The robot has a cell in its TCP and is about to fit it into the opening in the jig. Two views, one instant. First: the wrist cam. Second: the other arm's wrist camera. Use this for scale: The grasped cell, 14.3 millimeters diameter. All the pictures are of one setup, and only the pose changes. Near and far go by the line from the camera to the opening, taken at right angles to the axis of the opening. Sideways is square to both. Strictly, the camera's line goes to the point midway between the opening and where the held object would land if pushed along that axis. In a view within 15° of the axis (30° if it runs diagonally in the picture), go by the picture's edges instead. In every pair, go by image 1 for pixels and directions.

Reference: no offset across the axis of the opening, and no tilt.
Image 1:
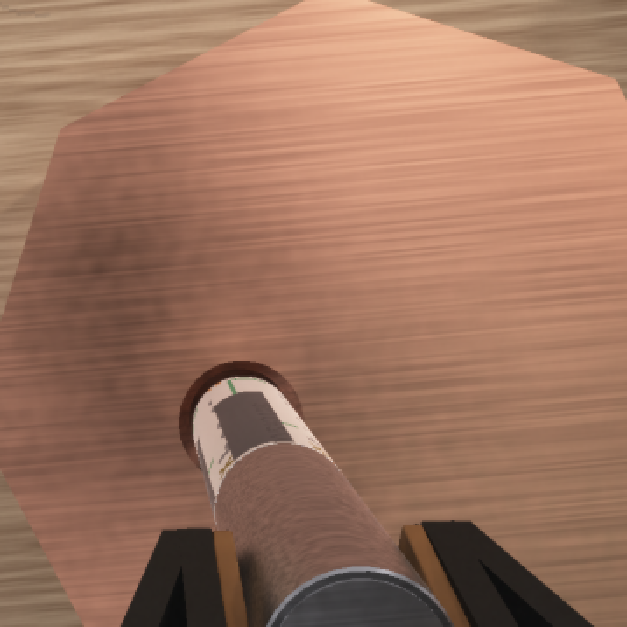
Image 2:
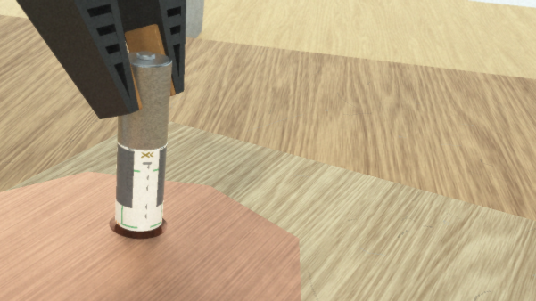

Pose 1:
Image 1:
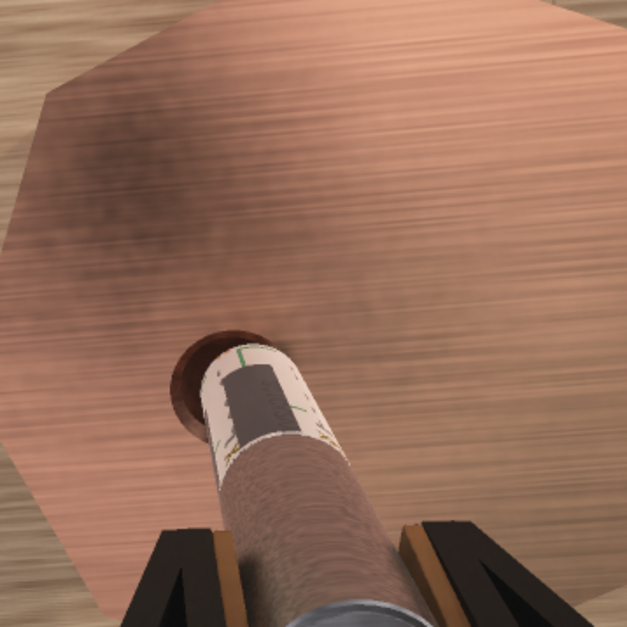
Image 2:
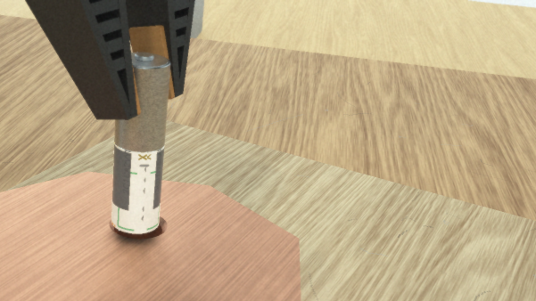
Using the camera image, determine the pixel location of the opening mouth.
(232, 389)
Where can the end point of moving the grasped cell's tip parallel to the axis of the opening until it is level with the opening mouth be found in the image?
(249, 386)

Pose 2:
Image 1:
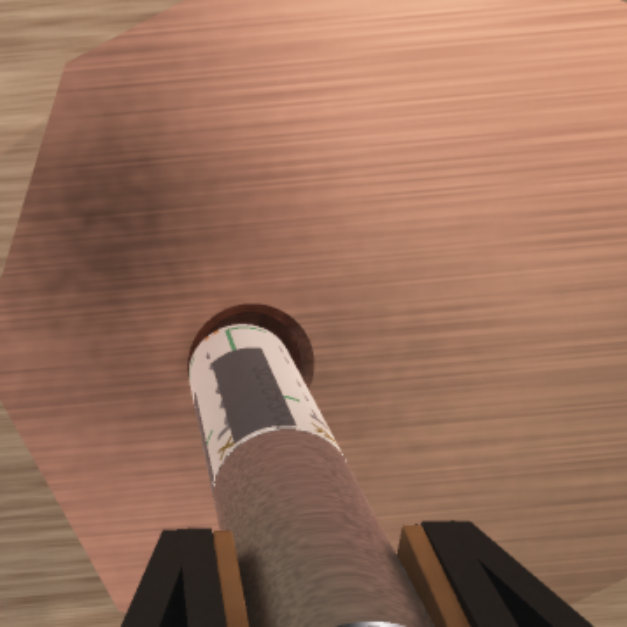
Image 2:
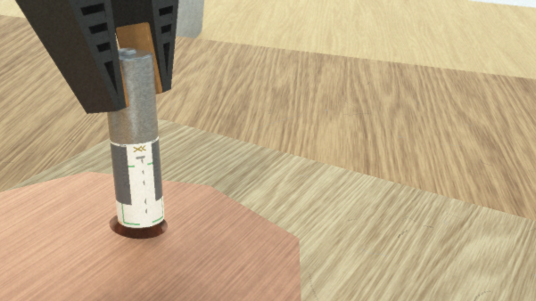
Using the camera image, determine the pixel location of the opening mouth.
(251, 365)
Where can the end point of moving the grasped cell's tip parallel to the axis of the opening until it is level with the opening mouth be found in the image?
(238, 368)

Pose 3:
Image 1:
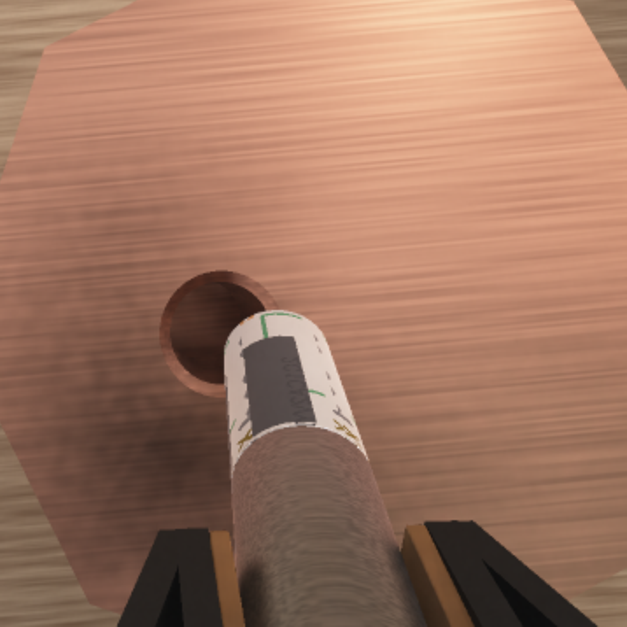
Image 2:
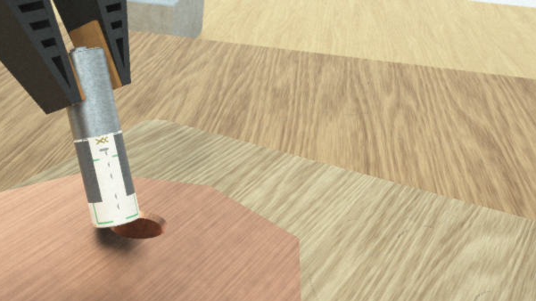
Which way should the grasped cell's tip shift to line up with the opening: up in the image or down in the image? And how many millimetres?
3 mm up
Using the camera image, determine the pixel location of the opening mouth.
(222, 333)
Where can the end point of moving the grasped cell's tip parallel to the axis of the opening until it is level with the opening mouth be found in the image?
(271, 353)
